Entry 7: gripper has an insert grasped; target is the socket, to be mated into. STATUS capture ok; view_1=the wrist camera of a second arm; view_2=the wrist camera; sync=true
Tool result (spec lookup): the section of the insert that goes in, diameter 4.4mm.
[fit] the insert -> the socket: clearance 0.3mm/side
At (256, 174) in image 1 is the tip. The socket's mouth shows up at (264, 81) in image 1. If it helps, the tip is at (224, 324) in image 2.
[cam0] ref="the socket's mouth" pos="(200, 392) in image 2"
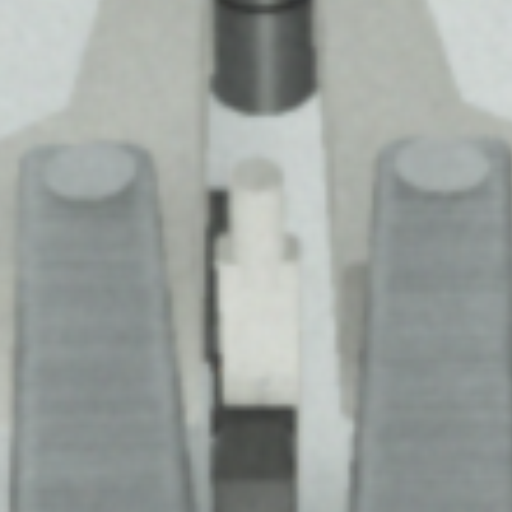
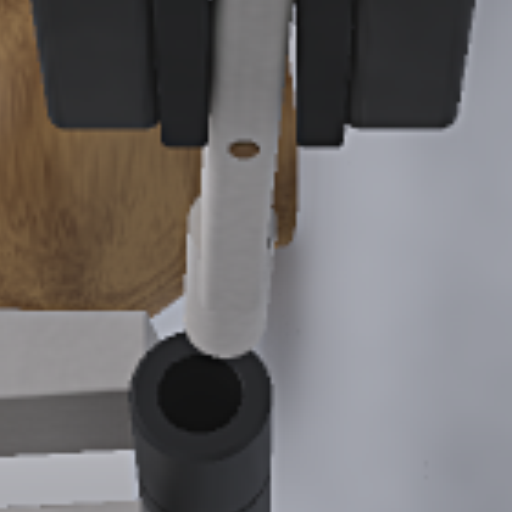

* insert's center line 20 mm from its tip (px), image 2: (238, 147)

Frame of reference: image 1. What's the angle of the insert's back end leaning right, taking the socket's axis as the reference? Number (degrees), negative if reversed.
0
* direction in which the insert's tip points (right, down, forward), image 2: [-0.04, 0.50, 0.87]
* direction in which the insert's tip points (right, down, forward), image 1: [-0.02, -0.76, -0.65]

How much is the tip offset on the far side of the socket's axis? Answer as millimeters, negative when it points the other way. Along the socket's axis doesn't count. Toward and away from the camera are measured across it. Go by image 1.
1.5

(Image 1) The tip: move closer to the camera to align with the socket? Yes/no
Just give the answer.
yes
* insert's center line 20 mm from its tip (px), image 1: (261, 331)
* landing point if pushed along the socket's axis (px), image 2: (226, 404)
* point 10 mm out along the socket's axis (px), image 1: (265, 177)
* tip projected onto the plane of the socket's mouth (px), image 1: (254, 68)
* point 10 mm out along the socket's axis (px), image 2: (196, 321)

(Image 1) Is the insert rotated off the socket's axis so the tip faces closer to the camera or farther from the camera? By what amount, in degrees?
3° closer

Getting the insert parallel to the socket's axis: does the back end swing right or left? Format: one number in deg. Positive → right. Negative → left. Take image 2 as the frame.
-3
